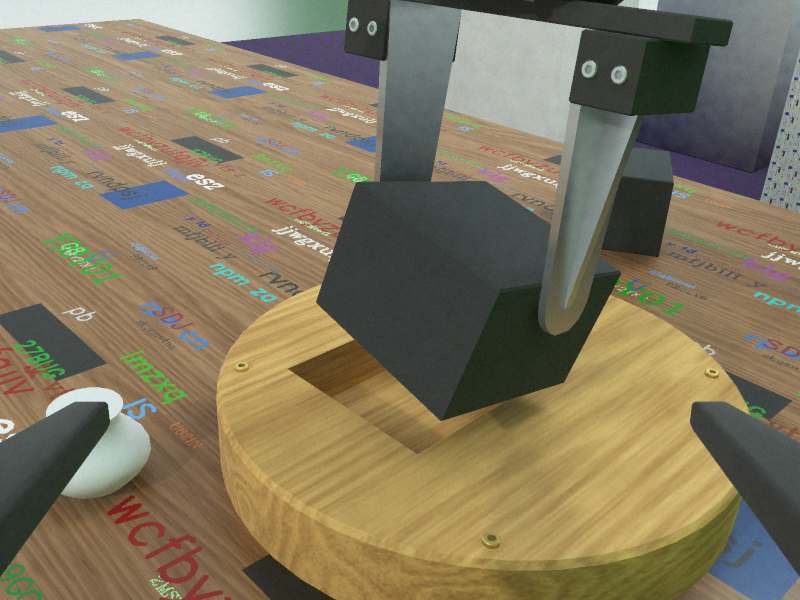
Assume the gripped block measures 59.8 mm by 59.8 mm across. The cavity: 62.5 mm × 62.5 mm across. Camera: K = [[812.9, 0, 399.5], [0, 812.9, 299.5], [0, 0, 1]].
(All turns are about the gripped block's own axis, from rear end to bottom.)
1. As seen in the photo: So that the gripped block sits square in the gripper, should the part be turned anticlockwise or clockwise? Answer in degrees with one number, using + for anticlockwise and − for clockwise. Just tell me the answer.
1.1
